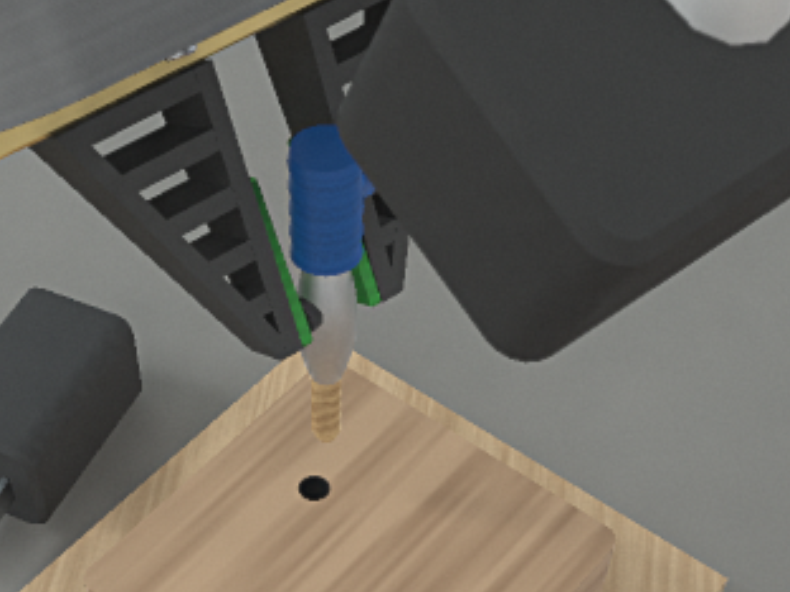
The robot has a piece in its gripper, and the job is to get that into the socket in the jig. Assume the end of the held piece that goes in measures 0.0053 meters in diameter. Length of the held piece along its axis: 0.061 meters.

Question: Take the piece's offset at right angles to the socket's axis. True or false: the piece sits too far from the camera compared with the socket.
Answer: True
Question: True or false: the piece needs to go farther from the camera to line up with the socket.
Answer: False
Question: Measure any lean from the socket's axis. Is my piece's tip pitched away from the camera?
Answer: No.
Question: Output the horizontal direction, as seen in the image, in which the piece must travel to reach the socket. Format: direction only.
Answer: left
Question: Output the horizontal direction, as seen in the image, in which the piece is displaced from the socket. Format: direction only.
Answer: right
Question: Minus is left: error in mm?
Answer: 2.3 mm
